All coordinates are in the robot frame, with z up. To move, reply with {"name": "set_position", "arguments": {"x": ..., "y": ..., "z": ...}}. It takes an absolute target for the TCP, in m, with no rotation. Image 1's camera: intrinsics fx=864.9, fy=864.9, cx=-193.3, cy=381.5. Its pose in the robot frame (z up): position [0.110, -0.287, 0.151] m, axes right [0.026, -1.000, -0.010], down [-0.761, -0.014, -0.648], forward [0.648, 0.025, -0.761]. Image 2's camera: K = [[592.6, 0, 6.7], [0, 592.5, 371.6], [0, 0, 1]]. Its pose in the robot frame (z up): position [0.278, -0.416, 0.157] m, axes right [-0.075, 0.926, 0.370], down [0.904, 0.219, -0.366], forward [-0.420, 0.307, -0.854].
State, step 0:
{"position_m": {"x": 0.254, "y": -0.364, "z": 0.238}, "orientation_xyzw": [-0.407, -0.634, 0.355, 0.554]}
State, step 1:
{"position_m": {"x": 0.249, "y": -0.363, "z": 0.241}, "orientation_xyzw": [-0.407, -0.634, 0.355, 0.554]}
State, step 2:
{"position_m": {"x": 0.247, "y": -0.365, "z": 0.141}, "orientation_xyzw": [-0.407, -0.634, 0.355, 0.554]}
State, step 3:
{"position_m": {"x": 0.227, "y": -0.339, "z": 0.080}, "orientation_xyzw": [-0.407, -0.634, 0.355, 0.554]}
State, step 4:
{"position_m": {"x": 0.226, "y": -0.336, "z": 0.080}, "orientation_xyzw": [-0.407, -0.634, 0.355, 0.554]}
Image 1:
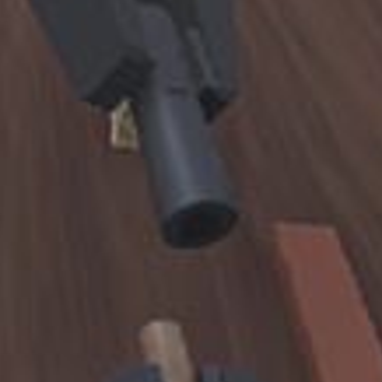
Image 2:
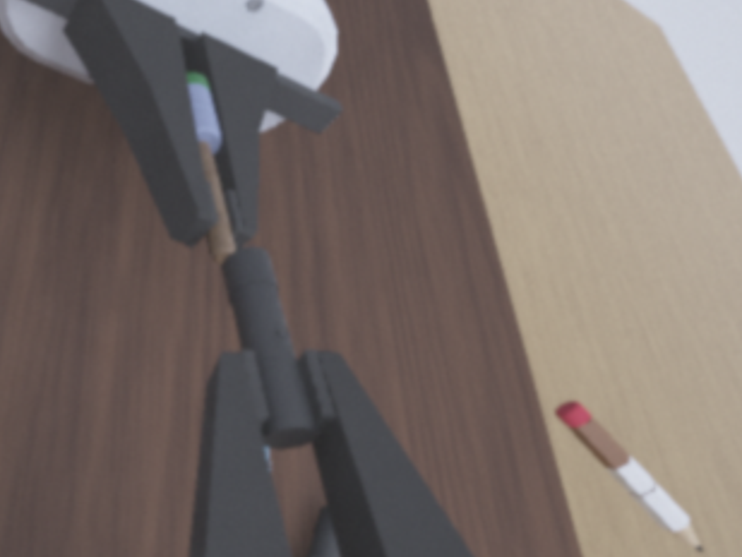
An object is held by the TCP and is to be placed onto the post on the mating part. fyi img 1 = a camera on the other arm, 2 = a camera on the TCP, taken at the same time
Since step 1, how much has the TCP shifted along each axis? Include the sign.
{"x": -0.023, "y": 0.027, "z": -0.161}
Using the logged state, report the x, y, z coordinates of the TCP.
{"x": 0.226, "y": -0.336, "z": 0.080}
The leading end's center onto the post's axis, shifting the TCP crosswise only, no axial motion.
{"name": "set_position", "arguments": {"x": 0.227, "y": -0.332, "z": 0.071}}
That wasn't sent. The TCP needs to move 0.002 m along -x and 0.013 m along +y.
{"name": "set_position", "arguments": {"x": 0.224, "y": -0.323, "z": 0.080}}
